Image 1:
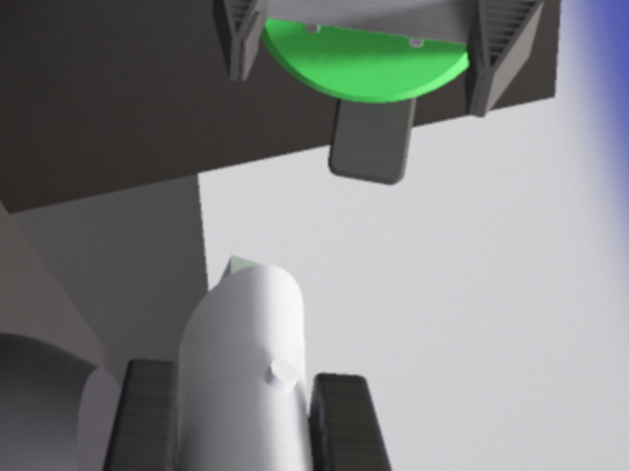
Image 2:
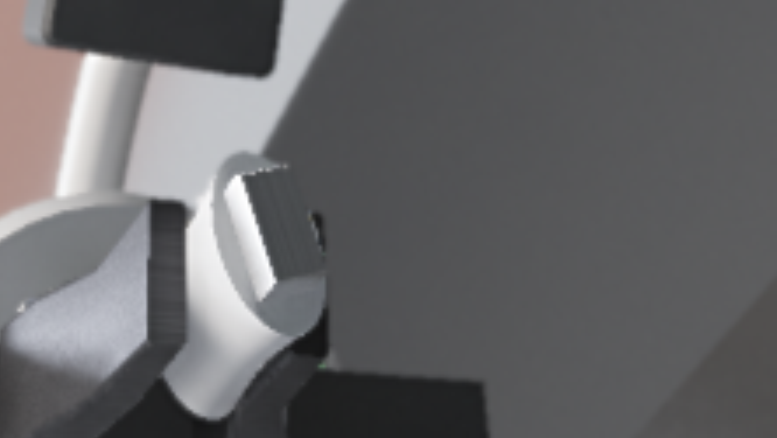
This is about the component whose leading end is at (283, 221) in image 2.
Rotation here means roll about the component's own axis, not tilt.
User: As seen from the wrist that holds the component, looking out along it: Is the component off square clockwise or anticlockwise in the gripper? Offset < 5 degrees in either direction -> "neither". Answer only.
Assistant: clockwise
